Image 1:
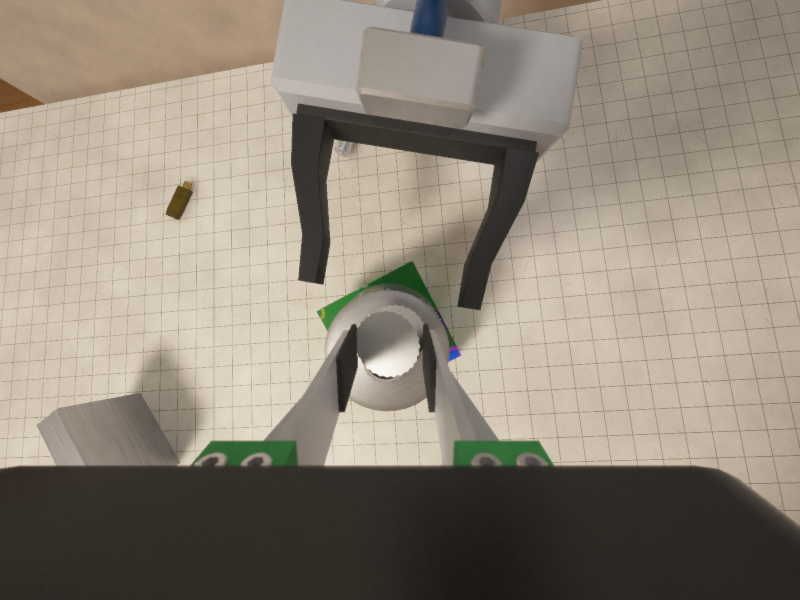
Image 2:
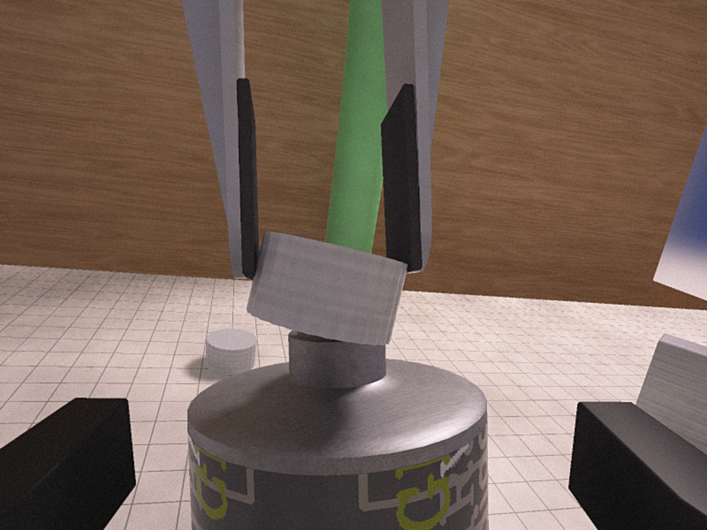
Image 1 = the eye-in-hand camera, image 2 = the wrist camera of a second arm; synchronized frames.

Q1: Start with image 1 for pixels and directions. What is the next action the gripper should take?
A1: Tilt the held component's back end 15° right and 2° toward the camera, pivoting on its leading end. Shift the held component 4.0 mm left and 15.5 mm away from the camera. Then slide it straight on.
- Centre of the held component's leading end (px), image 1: (396, 335)
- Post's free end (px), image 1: (385, 361)
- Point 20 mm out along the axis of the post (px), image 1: (383, 375)
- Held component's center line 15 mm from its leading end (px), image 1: (387, 343)
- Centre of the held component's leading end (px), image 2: (318, 325)
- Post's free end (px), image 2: (336, 330)
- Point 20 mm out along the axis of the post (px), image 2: (334, 249)
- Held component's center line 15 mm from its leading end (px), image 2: (334, 256)
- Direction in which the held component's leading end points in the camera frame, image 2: [-0.23, 0.97, 0.00]
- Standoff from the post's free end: 4.1 mm
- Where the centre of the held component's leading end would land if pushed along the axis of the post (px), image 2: (319, 344)
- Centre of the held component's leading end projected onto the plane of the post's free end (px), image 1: (396, 333)

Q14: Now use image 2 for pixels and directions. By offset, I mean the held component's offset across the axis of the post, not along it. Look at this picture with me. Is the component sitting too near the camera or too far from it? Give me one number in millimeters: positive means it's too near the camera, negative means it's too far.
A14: +15.5 mm

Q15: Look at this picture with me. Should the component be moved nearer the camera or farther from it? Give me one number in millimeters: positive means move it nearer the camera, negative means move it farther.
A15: -15.5 mm
